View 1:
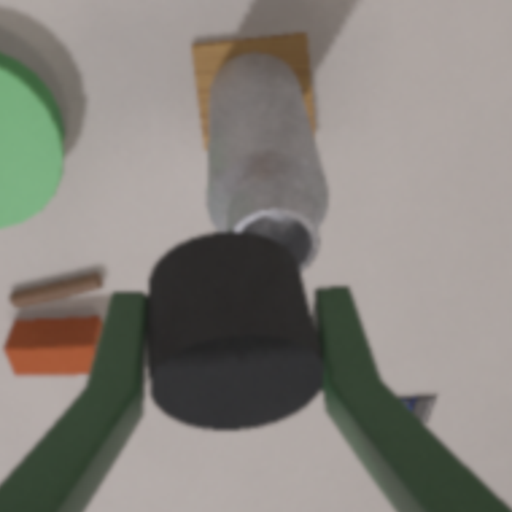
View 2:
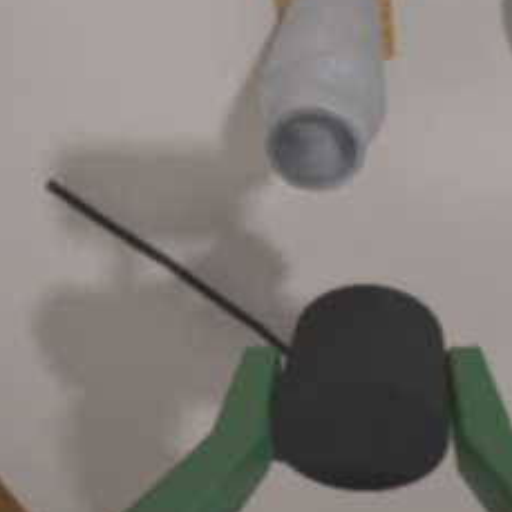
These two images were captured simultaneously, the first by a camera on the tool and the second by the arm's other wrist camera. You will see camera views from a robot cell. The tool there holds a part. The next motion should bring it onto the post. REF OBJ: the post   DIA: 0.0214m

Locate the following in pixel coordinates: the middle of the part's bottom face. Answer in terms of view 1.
x=225, y=284

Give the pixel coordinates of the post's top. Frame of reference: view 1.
x=273, y=246

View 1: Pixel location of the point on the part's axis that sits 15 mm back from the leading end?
x=233, y=348

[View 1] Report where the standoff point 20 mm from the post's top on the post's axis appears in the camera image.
x=280, y=298

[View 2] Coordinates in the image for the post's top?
x=315, y=150

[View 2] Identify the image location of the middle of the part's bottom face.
x=368, y=343

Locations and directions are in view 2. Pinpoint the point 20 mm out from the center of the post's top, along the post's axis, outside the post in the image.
x=307, y=208

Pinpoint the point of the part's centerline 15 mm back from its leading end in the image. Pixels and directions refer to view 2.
x=362, y=403

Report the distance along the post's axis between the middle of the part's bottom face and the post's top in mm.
37.1 mm

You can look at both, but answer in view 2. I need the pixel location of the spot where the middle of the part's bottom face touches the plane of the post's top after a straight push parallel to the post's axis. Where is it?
x=367, y=216

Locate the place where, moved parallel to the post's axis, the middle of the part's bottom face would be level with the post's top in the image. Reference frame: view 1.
x=223, y=183

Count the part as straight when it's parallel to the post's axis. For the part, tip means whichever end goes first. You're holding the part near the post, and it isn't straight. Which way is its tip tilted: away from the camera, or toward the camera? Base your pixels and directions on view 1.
toward

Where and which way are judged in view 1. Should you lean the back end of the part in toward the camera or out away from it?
toward

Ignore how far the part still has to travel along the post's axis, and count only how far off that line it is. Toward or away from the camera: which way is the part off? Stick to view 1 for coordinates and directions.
Toward the camera

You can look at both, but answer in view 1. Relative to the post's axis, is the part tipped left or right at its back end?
Right

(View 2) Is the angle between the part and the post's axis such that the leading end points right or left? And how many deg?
Right, 4.7°

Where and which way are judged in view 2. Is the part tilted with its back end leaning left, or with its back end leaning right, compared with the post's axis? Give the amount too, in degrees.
Left, 4.7°
